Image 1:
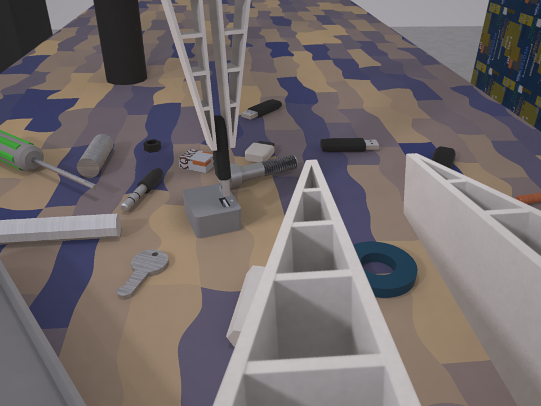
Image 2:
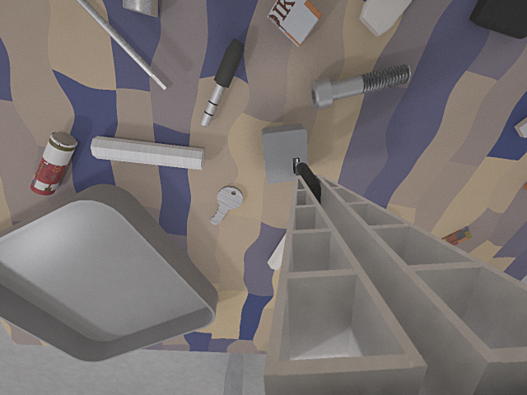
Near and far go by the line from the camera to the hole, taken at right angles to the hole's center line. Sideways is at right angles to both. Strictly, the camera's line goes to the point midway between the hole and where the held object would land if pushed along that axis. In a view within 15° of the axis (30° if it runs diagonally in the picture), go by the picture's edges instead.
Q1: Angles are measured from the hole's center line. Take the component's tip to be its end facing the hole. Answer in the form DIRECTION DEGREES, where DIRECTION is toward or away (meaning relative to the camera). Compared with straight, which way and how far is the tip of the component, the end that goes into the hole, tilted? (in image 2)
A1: away 8
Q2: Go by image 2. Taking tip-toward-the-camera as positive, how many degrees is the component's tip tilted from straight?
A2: -8 degrees
